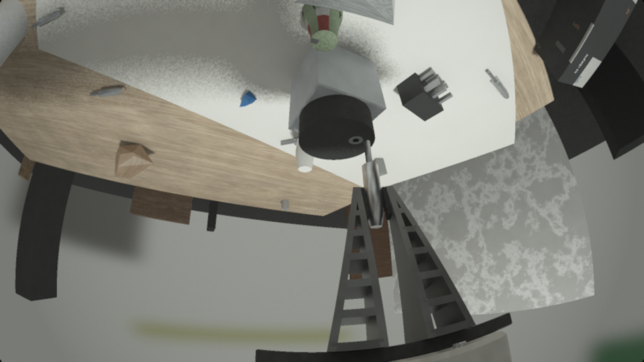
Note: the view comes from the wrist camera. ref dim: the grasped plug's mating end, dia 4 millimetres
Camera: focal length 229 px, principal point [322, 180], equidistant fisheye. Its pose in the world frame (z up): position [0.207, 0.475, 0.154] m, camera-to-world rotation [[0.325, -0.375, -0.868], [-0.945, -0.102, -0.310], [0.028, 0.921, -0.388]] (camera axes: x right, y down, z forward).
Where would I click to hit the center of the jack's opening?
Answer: [355, 140]
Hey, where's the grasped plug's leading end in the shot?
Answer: [366, 141]
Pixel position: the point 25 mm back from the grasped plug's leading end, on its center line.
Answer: [371, 176]
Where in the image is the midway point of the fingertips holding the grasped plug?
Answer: [372, 189]
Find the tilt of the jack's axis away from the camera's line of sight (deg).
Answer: 58
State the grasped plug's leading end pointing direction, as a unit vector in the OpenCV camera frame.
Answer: [-0.01, -0.89, 0.45]
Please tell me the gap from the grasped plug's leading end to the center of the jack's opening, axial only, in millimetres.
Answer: 6.3
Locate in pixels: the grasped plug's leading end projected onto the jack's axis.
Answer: [356, 148]
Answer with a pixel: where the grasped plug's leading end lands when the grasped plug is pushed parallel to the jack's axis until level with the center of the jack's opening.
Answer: [365, 132]
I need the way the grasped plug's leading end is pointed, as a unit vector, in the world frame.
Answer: [-0.06, -0.04, -1.00]
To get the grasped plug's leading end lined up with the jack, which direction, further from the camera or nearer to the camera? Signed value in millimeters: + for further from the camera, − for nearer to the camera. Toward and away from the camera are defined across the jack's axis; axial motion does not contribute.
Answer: 7.4
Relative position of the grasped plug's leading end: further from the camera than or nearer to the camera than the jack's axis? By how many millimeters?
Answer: 7.4 mm nearer
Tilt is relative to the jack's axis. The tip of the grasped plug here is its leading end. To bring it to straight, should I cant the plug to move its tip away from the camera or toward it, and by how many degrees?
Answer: Tip toward the camera, 4°
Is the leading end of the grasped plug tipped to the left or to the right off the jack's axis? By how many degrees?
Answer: 0°
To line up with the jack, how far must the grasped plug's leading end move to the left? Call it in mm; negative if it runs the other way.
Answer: 6.7
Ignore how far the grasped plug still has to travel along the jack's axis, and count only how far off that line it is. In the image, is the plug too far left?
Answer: No
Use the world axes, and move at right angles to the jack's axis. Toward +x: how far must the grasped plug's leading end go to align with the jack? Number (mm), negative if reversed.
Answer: -9.8
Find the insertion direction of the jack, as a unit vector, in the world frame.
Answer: [0.00, 0.00, -1.00]
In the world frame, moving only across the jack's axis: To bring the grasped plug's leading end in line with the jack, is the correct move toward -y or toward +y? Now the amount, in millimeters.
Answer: 1.8 mm +y
